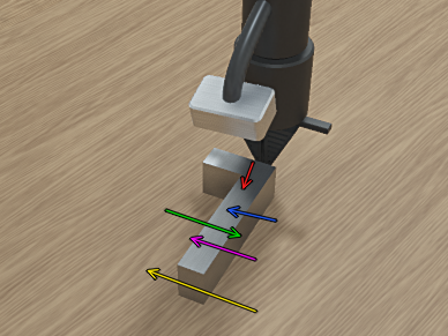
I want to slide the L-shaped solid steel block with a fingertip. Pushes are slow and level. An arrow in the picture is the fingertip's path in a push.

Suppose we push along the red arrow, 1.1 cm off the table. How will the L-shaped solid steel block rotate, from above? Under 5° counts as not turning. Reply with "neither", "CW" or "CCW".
neither
